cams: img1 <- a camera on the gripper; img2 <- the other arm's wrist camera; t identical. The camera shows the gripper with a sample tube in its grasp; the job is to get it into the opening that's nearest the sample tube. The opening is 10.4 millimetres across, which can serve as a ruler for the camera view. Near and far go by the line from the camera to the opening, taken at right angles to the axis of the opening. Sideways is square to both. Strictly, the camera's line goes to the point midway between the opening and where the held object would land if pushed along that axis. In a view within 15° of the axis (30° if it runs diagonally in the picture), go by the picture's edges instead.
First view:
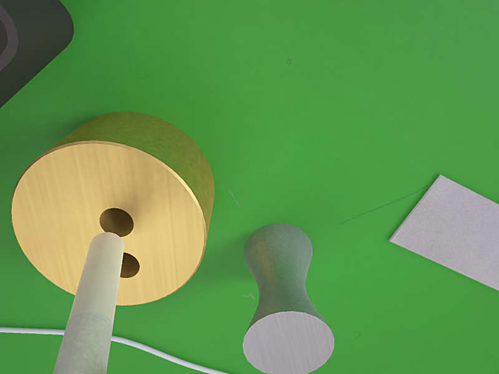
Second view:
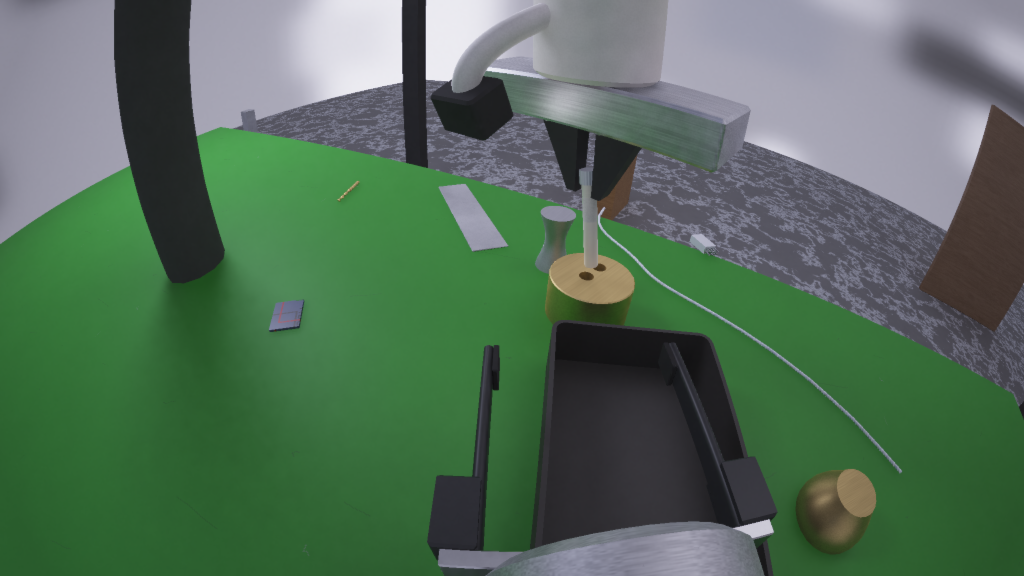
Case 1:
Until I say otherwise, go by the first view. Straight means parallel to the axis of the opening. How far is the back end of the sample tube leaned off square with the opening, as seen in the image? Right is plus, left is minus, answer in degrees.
9.9°
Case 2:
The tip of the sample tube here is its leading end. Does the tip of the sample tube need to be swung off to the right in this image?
Yes.
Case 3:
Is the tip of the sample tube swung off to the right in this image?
No.
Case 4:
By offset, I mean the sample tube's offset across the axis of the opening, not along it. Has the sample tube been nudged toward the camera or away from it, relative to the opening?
Away from it
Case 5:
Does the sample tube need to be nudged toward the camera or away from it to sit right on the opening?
Toward it
